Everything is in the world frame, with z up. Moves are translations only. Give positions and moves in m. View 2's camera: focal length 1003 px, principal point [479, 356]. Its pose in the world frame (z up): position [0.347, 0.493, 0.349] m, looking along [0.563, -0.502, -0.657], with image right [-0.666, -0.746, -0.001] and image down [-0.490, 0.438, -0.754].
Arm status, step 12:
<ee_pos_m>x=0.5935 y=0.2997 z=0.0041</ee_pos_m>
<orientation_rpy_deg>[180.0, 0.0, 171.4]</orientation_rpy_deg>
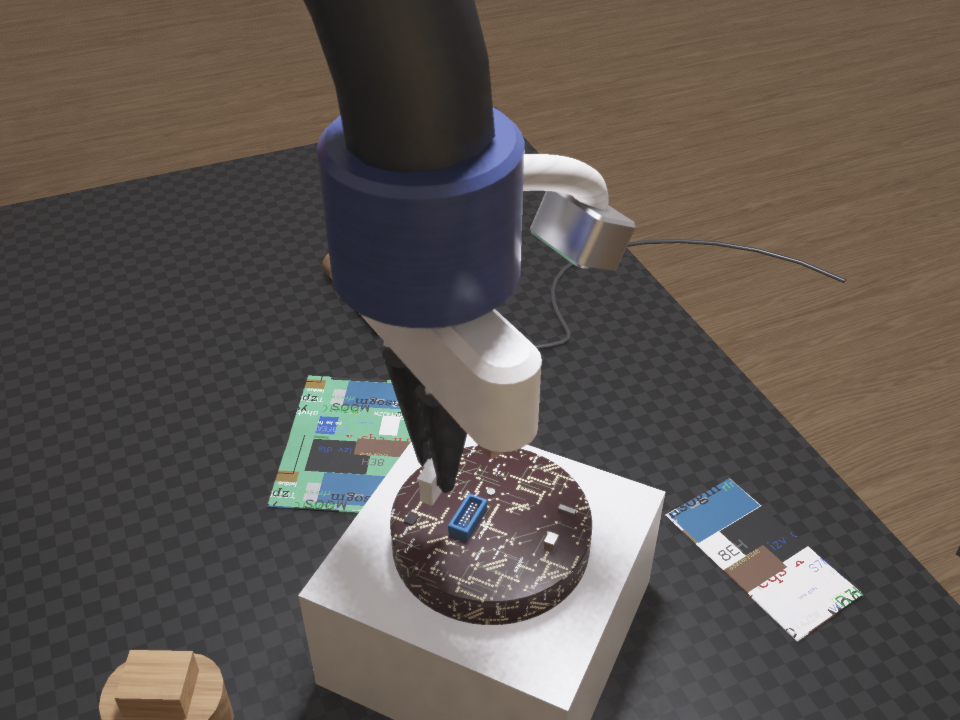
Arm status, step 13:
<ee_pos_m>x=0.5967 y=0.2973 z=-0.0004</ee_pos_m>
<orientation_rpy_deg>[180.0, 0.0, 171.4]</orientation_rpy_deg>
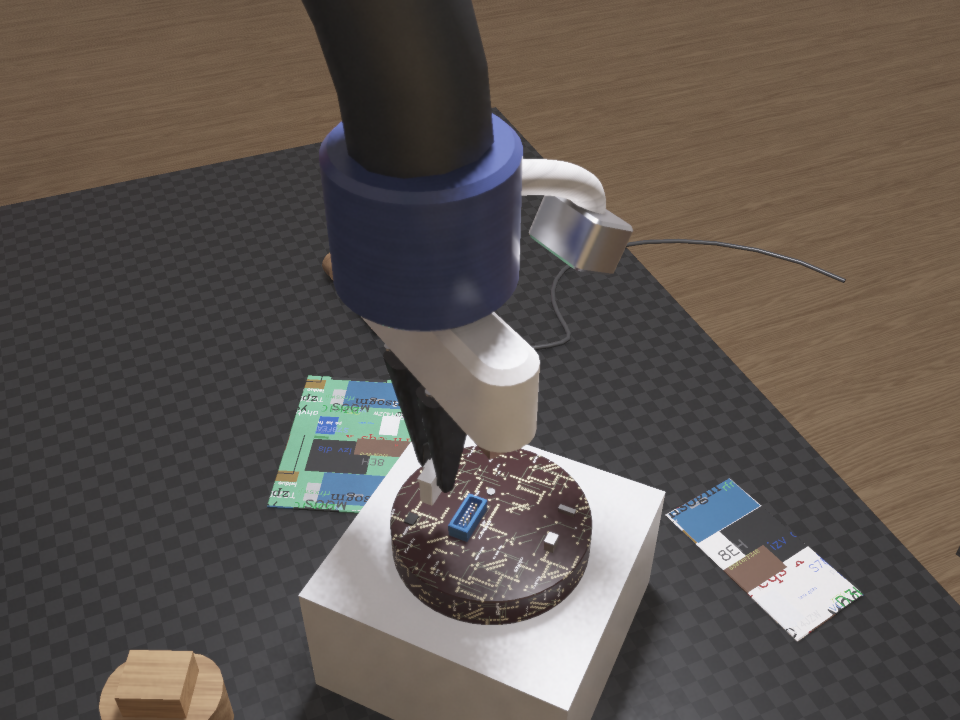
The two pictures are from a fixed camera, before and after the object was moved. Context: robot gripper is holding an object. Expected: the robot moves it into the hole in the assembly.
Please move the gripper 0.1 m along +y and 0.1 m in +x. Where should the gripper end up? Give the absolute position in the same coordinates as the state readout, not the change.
x=0.6967 y=0.3973 z=-0.0004
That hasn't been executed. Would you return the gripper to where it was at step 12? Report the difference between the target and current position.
x=-0.0032 y=0.0024 z=0.0045
